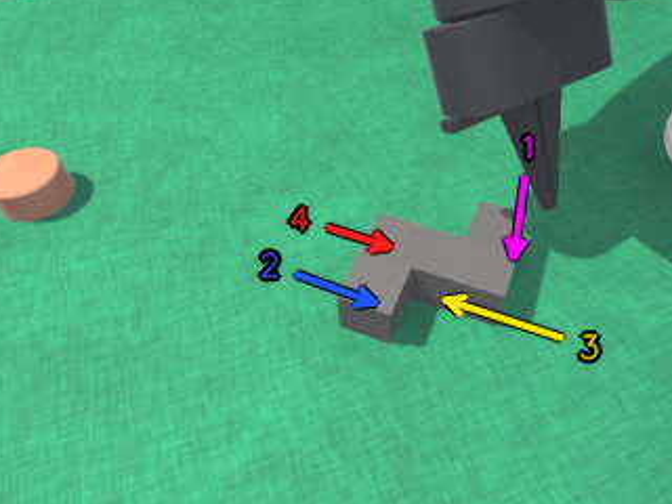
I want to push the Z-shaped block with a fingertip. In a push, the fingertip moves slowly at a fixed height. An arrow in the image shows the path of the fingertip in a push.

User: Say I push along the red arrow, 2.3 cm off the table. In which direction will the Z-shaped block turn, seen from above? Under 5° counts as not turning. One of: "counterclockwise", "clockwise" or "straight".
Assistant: straight
